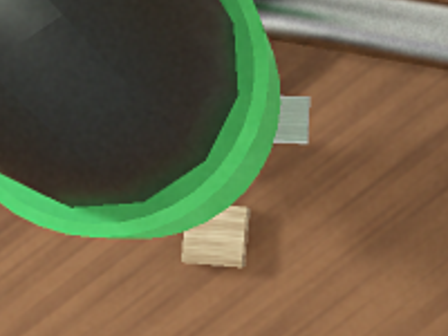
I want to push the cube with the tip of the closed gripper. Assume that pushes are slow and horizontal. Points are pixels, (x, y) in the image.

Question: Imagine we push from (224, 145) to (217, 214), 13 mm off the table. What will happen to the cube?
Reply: It slides along with almost no turn.
